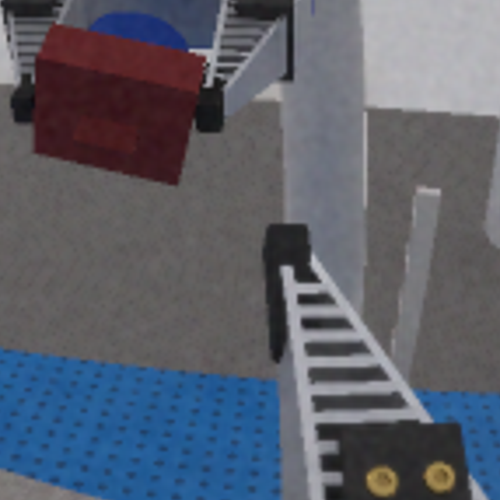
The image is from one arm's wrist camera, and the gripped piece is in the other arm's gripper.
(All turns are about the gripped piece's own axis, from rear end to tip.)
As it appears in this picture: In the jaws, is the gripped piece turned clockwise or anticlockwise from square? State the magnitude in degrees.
14° clockwise
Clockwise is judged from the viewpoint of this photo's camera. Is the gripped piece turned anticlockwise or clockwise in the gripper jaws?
Clockwise
